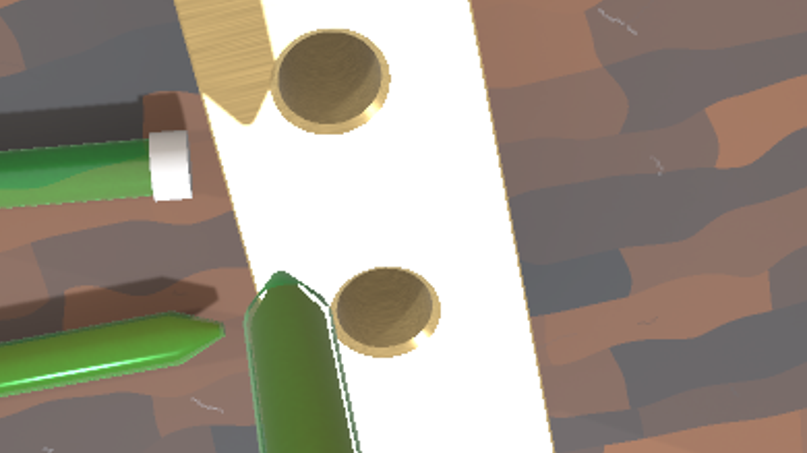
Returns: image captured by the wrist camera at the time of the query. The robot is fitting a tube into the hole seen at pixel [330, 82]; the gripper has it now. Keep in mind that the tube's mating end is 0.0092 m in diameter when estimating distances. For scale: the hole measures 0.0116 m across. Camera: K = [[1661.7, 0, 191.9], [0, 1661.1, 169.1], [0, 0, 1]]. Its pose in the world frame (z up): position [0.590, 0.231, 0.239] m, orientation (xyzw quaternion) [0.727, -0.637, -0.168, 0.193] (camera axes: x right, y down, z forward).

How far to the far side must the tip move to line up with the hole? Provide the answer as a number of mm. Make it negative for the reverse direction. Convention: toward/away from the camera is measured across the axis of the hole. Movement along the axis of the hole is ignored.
-15
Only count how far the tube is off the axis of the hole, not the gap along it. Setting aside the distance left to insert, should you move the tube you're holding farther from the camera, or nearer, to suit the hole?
Nearer
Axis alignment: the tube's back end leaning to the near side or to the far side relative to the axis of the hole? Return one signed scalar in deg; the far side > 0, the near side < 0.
-1.1
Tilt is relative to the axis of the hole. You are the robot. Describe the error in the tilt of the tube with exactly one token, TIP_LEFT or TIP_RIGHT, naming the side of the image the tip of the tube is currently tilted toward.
TIP_LEFT
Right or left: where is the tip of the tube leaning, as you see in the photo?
left
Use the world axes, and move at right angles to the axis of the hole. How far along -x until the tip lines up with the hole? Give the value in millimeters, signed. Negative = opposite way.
-16
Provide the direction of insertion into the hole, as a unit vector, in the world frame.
[0.00, 0.00, -1.00]
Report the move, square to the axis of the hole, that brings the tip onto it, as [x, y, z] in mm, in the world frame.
[16.2, -3.7, 0.0]
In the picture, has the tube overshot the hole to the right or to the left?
It has overshot to the left.
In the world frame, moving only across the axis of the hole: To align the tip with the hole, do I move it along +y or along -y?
-y
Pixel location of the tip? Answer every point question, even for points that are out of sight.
(280, 279)
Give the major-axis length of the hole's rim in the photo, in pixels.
104 px
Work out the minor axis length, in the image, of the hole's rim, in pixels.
92 px
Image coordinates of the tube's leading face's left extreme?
(270, 280)
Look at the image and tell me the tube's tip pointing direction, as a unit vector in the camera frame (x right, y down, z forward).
[-0.04, -0.47, 0.88]
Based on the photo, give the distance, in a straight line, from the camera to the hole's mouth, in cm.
18.5 cm
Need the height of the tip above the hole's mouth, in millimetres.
16 mm
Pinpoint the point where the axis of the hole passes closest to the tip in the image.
(341, 152)
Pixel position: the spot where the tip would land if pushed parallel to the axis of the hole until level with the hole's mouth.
(274, 202)
